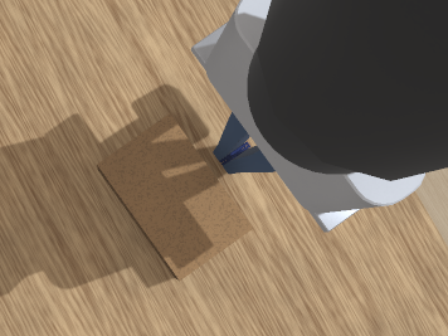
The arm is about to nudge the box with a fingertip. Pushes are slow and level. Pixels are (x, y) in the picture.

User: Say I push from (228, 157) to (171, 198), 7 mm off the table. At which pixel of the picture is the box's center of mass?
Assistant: (172, 197)

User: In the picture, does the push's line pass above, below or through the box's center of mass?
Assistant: Through it

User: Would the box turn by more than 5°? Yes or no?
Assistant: No
